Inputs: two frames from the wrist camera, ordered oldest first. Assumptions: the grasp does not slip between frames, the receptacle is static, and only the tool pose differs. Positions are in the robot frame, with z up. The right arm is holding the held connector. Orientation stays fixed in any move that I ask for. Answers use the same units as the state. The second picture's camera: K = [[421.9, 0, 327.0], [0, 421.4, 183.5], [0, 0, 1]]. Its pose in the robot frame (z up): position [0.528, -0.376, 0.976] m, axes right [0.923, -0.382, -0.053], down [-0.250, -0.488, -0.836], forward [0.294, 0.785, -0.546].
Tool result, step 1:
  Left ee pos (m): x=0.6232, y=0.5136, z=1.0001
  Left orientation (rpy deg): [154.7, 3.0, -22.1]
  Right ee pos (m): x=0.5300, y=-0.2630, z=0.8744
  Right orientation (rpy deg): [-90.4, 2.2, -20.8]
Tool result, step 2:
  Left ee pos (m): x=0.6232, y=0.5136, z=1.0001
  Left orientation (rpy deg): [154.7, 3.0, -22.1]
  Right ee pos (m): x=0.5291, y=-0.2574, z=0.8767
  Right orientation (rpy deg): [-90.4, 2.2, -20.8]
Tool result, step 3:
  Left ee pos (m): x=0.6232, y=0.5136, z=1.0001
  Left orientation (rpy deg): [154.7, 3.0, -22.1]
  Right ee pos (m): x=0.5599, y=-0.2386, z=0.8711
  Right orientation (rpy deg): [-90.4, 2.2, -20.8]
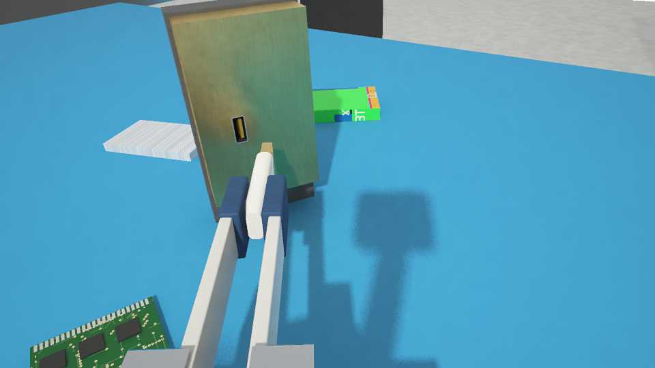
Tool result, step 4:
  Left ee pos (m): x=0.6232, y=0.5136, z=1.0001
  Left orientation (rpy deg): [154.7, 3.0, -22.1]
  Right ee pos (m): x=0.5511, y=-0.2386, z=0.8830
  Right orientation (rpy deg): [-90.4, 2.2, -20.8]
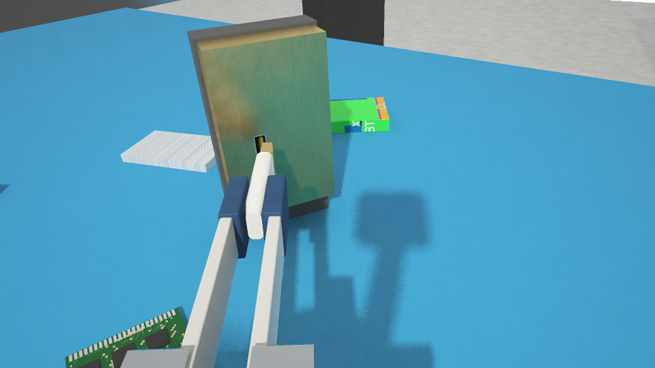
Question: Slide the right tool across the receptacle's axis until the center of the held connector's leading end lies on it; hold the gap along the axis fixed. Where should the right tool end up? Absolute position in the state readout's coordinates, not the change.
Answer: x=0.5513, y=-0.2386, z=0.8789
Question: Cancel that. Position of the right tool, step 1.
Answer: x=0.5300, y=-0.2630, z=0.8744
